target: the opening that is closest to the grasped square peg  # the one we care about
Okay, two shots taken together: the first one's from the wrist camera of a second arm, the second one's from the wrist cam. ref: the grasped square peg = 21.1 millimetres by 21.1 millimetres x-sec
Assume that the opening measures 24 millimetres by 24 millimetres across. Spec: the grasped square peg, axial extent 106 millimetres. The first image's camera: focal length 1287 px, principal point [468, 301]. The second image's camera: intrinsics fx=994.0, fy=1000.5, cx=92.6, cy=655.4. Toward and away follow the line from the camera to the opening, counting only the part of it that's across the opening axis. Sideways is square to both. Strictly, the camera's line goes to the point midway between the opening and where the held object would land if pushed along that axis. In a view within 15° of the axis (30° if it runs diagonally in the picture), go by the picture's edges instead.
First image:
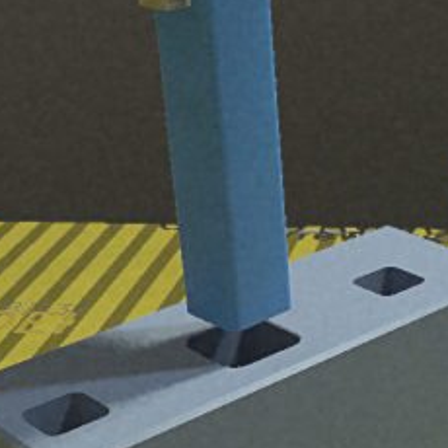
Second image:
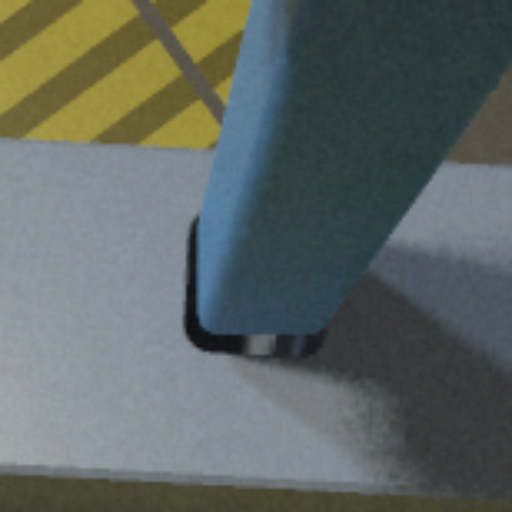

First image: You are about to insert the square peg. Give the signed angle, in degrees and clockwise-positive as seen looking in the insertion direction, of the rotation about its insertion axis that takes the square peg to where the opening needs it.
+3°

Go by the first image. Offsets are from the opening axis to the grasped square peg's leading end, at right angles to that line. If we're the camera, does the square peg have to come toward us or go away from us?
toward us
